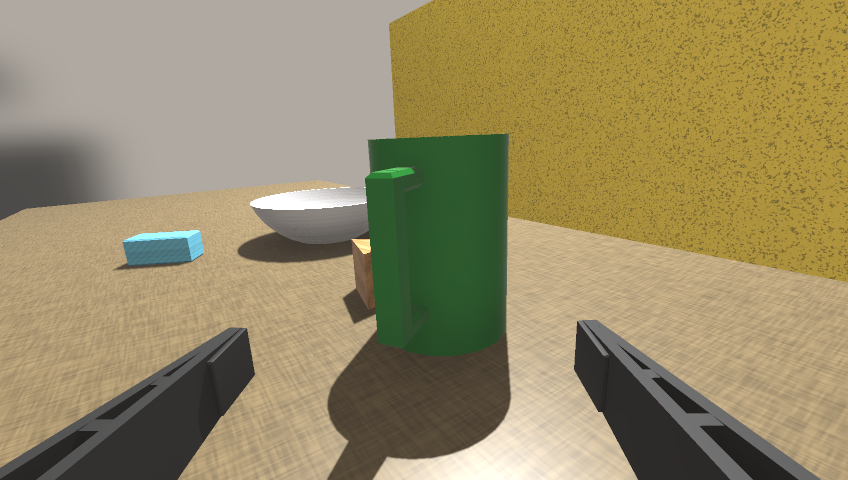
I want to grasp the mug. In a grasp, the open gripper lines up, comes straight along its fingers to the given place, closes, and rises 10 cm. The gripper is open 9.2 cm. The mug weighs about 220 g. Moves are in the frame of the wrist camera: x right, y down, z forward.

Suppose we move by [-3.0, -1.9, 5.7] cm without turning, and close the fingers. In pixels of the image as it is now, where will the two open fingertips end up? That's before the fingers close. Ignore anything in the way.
[239, 270] and [451, 264]

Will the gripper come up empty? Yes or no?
No

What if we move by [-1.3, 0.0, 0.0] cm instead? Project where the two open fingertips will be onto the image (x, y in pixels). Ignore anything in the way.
[206, 351] and [528, 345]

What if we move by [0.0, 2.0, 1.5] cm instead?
[271, 399] and [557, 396]

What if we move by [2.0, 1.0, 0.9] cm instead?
[329, 375] and [630, 371]

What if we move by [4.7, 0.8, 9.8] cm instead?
[418, 314] and [591, 310]
